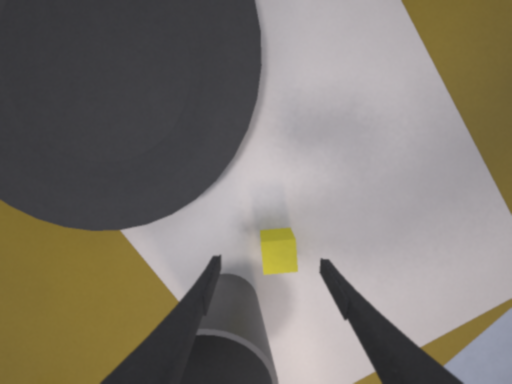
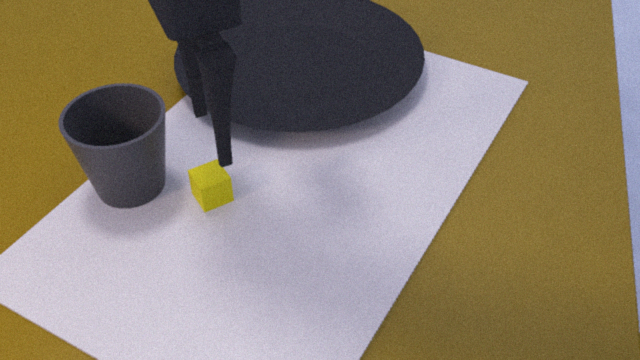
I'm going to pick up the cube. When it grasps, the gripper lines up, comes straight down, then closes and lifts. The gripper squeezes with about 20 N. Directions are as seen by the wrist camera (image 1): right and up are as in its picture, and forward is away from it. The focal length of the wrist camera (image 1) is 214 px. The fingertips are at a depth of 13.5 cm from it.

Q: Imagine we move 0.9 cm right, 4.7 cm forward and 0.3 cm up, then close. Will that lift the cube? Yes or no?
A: Yes
